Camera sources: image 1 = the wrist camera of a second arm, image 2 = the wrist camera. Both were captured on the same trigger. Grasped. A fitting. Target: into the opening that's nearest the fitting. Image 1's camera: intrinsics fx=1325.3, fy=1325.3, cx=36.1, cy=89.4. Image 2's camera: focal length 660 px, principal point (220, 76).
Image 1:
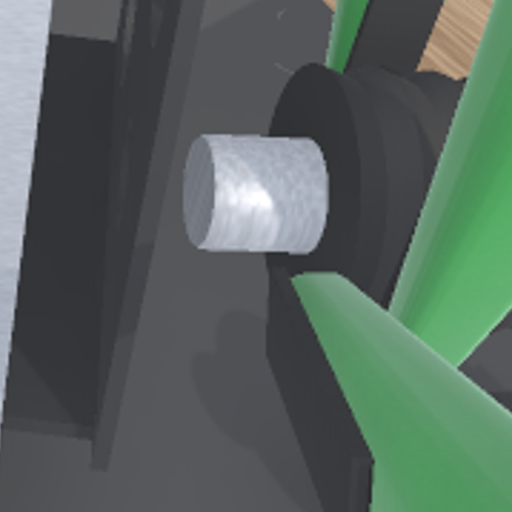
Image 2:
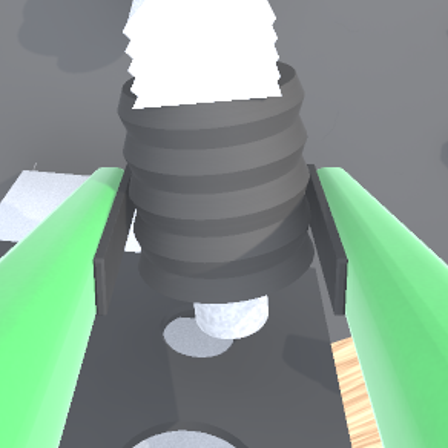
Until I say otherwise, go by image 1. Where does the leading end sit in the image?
(198, 191)
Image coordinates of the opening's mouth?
(140, 176)
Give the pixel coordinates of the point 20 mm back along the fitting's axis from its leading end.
(335, 197)
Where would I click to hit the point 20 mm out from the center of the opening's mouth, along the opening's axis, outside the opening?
(278, 193)
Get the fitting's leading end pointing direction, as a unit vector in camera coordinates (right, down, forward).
[-0.98, -0.05, -0.17]
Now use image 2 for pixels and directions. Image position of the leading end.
(232, 317)
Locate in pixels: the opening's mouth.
(199, 329)
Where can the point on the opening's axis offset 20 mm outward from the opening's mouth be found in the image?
(206, 252)
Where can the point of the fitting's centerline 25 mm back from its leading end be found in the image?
(221, 211)
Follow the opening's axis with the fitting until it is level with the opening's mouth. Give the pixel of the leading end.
(229, 345)
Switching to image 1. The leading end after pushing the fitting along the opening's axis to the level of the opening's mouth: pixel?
(144, 184)
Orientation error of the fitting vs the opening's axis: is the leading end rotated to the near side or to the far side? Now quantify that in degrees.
10° to the near side
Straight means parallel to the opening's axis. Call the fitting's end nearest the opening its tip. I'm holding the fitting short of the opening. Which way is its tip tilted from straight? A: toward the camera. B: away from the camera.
A
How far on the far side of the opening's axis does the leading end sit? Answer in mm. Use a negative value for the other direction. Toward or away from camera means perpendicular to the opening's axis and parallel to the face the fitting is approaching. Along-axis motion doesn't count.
-8.3
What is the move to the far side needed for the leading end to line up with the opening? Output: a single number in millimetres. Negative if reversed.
8.3
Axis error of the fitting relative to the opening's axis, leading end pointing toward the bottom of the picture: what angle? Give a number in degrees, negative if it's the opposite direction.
4
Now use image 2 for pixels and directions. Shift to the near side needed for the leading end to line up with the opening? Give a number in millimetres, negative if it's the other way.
-4.4
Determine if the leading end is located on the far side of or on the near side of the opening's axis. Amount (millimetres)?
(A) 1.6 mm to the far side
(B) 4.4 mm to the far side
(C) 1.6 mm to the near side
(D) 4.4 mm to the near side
D
